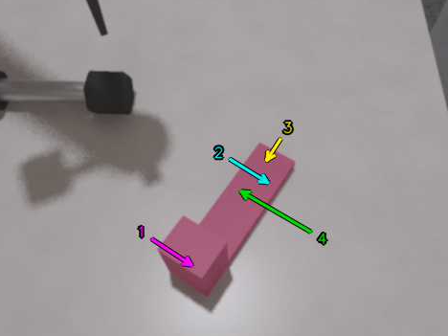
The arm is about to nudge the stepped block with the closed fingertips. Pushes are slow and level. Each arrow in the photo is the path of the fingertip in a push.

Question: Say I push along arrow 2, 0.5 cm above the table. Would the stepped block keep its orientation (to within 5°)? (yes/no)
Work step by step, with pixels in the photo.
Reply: The push goes from (230, 159) to (267, 182).
In the photo, it goes mostly right.
The center of mass is at (218, 230). Projected to the push's height, it's at (219, 237).
The push's line passes above the center of mass.
Pushing right, above the center of mass, turns it clockwise.
Answer: no
